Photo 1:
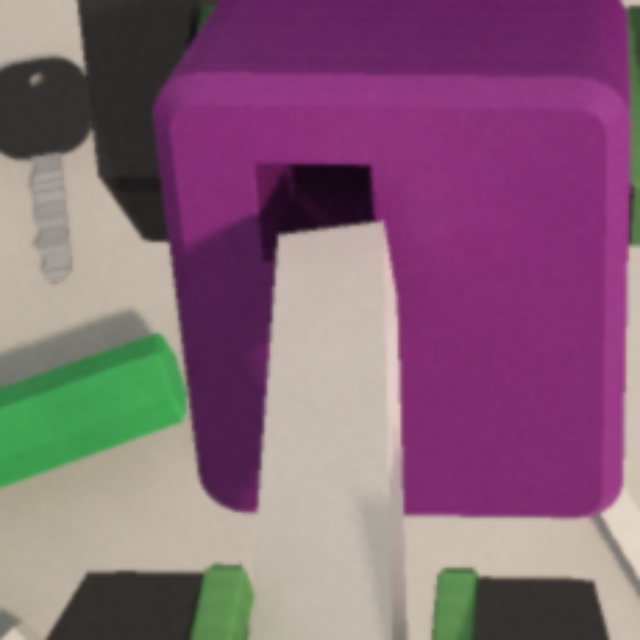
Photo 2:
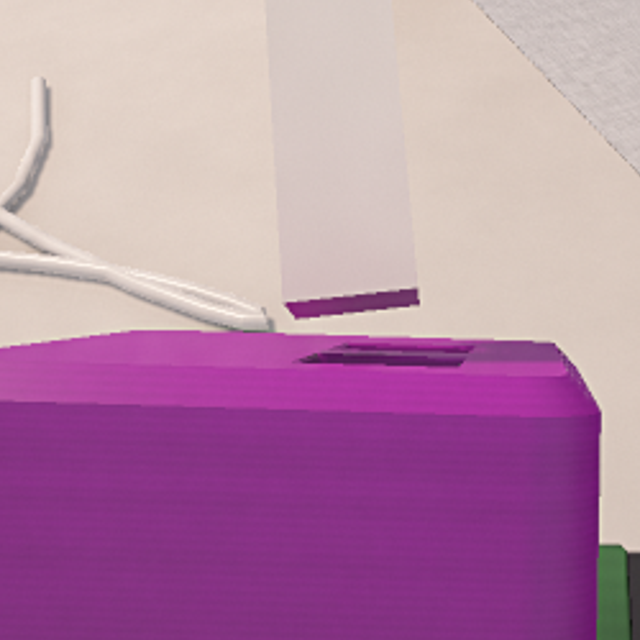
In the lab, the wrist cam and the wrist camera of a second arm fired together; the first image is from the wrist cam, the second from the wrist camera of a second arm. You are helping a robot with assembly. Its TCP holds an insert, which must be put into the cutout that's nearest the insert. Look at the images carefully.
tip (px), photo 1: [338, 267]
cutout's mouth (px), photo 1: [315, 215]
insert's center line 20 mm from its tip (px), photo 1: [335, 474]
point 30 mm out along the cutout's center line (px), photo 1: [217, 485]
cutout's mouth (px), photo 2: [383, 359]
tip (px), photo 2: [354, 304]
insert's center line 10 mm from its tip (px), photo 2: [342, 146]
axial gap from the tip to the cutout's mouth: 3.1 mm
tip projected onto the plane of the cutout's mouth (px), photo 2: [351, 356]
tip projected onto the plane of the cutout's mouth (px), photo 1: [345, 245]

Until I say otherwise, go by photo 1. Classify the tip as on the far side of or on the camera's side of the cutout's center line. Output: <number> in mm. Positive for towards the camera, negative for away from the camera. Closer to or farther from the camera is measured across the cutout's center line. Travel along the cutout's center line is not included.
-1.8

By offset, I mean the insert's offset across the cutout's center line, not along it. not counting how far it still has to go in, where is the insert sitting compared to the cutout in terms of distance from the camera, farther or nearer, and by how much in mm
farther, 1.8 mm

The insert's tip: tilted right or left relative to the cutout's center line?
left

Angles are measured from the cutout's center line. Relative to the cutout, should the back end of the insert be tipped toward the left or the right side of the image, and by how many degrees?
Toward the left side, 11 degrees

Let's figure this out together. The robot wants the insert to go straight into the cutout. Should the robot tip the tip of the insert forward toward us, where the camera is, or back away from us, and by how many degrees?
Back away from us, 5 degrees.

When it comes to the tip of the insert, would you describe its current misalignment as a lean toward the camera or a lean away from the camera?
Toward

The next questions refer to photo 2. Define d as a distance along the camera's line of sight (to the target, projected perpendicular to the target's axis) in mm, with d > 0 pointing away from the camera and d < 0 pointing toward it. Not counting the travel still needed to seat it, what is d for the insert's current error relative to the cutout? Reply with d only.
3.0

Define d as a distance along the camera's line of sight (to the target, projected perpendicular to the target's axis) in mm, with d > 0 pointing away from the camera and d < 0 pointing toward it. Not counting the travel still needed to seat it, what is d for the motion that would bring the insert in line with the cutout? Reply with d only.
-3.0
